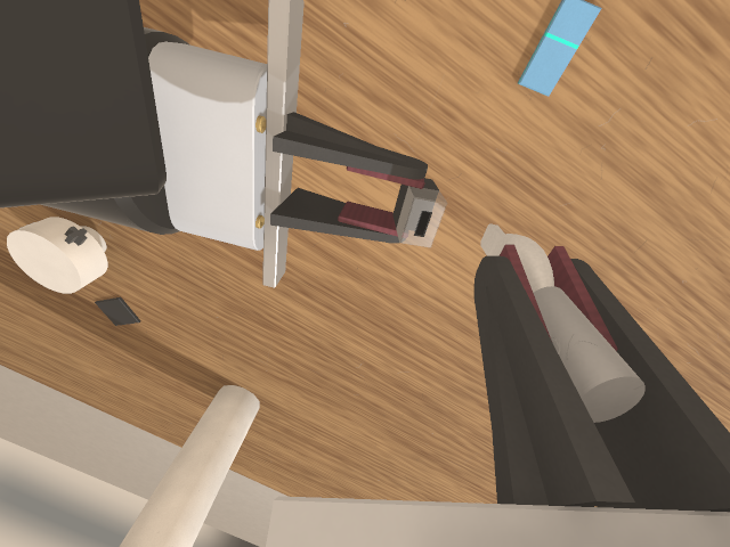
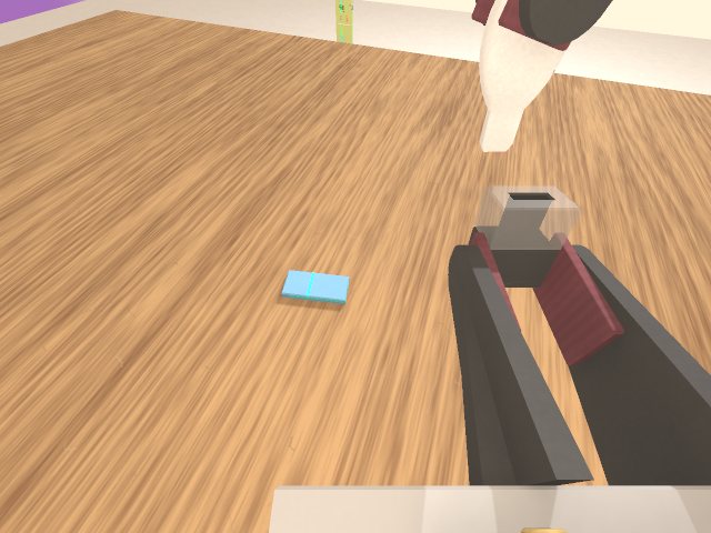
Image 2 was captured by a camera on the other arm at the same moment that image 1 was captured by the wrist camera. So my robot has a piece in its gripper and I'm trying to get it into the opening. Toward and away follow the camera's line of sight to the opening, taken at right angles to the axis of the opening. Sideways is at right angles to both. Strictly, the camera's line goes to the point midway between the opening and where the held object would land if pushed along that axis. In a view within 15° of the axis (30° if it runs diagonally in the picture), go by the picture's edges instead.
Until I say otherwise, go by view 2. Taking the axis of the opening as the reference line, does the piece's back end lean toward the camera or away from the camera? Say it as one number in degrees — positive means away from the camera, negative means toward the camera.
-4
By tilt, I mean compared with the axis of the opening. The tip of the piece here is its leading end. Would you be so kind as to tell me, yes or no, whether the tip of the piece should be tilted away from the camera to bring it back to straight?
No
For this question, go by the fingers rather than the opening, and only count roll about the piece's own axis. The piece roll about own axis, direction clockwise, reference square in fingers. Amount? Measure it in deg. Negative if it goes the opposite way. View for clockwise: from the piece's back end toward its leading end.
10
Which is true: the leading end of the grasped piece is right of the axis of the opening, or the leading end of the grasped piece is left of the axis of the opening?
left
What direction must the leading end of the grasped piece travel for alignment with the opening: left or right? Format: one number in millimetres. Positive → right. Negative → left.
11.5
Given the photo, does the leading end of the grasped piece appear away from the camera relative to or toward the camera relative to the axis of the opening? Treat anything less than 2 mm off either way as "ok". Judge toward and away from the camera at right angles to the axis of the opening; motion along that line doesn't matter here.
away
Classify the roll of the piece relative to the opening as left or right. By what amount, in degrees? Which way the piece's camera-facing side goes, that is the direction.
0°
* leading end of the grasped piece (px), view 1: [487, 233]
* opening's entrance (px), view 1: [423, 224]
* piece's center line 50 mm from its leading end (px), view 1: [568, 345]
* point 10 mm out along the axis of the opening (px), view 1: [429, 239]
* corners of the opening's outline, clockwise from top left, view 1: [422, 211], [430, 213], [423, 236], [415, 234]
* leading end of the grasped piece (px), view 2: [493, 150]
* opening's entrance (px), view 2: [531, 196]
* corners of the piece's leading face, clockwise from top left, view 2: [481, 149], [503, 148], [506, 151], [483, 151]
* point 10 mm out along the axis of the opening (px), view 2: [549, 151]
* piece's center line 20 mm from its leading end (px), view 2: [518, 62]
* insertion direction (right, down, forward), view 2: [0.00, 0.76, 0.65]
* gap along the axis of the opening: 2.9 mm
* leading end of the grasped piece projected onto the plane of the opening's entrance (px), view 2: [490, 161]
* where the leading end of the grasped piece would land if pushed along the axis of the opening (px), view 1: [484, 229]
